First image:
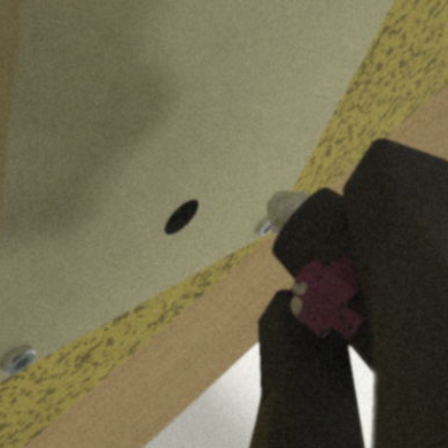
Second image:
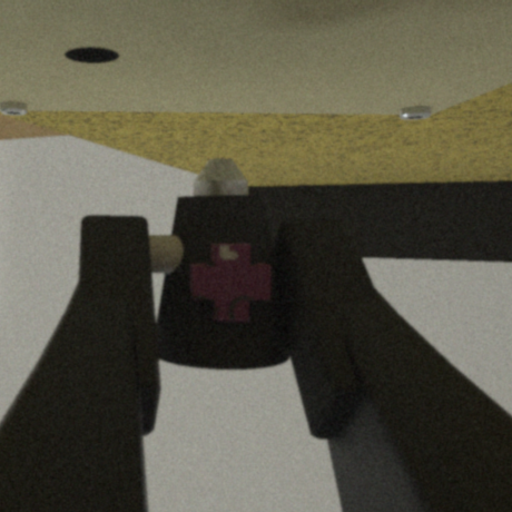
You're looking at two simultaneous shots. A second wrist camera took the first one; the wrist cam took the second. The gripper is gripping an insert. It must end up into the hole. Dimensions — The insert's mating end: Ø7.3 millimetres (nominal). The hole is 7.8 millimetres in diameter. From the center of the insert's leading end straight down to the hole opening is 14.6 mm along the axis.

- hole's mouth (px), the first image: [181, 217]
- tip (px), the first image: [273, 199]
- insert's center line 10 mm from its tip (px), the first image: [328, 244]
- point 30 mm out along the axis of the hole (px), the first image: [310, 341]
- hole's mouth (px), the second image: [92, 55]
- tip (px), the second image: [220, 159]
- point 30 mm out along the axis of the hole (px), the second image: [87, 268]
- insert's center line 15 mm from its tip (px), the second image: [219, 269]
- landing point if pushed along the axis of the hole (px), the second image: [223, 50]
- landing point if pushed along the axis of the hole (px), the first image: [202, 136]
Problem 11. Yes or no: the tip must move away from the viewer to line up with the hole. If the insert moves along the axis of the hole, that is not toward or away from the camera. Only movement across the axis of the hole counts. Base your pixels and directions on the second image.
yes
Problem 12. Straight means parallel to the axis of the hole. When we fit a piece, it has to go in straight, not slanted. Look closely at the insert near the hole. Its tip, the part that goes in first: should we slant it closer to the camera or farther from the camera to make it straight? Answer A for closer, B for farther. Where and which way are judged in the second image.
B
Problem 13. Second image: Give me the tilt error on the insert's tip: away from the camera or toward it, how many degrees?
Toward the camera, 2°
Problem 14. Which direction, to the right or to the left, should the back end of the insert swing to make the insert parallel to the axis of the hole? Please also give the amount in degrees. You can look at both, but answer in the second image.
1° left
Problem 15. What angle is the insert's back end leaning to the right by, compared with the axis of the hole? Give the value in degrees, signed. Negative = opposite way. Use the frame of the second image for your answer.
1
